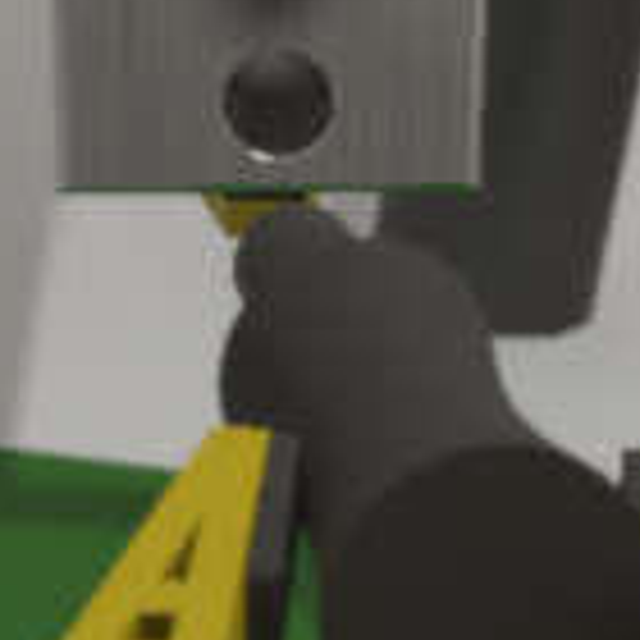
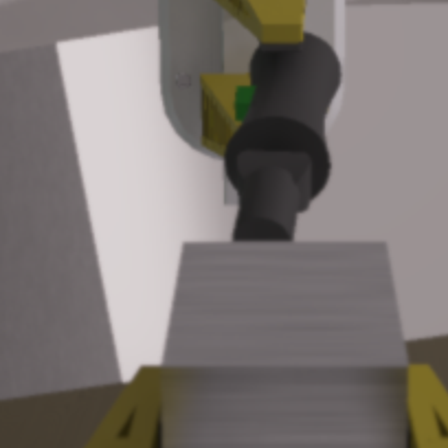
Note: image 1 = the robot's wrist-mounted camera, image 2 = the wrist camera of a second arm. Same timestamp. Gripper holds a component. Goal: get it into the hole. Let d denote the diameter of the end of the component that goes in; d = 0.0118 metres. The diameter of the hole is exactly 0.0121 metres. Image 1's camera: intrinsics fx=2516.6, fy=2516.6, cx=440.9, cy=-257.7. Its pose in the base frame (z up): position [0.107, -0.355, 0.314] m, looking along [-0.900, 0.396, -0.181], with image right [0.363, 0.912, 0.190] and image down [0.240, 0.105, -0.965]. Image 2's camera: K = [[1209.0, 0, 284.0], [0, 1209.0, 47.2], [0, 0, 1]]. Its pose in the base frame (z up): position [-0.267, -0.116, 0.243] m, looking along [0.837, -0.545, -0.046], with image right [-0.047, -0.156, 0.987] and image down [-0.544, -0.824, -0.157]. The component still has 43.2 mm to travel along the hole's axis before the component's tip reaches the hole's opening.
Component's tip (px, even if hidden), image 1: (295, 262)
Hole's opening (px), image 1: (279, 105)
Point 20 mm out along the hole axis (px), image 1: (285, 172)
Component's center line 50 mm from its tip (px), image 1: (412, 471)
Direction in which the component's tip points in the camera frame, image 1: [-0.23, -0.11, 0.97]
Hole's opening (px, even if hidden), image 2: (255, 368)
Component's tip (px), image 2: (261, 242)
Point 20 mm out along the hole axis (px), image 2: (258, 303)
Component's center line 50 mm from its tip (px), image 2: (286, 118)
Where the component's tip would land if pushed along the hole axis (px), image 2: (256, 368)
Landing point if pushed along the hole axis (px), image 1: (279, 103)

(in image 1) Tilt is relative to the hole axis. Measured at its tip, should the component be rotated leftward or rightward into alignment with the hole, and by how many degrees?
Rightward, 8°

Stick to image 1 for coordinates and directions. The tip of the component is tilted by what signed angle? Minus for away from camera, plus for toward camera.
-5°

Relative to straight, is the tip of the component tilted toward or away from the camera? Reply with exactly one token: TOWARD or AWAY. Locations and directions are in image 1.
AWAY

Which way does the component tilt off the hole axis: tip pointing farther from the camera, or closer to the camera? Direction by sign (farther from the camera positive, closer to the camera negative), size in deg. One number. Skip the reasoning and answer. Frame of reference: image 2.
8

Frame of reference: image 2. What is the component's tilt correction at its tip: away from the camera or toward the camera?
The tip needs 8° toward the camera.
